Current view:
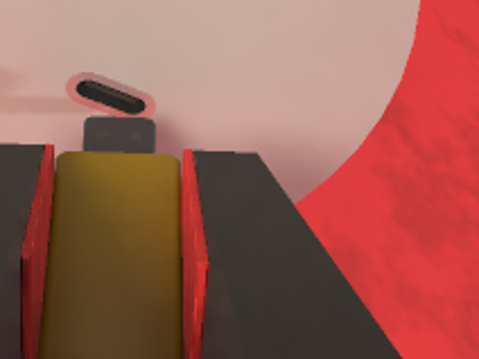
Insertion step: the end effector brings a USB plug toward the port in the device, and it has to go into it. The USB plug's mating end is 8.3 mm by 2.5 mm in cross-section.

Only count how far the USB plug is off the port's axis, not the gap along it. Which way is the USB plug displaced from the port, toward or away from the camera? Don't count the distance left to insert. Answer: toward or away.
away
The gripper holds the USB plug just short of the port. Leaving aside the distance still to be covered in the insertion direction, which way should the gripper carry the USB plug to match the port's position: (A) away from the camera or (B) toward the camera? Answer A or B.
B
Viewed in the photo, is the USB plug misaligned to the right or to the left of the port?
Right
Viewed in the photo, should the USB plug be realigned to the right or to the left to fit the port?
Left
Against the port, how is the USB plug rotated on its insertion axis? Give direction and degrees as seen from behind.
Anticlockwise 25°
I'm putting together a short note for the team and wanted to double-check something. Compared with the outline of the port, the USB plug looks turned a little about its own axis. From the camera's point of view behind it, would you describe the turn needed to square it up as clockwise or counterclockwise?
Clockwise
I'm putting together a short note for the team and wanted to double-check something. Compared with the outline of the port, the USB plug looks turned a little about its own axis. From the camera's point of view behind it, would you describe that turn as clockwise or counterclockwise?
Counterclockwise
